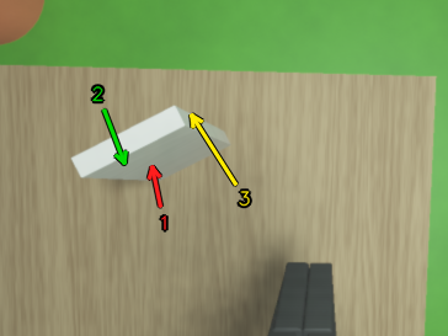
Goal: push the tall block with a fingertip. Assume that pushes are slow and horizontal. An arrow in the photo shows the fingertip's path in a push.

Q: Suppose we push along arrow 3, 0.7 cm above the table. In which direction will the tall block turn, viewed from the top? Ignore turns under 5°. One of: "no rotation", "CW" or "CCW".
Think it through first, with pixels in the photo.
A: The push goes from (235, 184) to (192, 115).
In the photo, it goes mostly up.
The center of mass is at (165, 150). Projected to the push's height, it's at (188, 155).
The push's line passes right of the center of mass.
Pushing up, right of the center of mass, turns it counterclockwise.
Answer: CCW
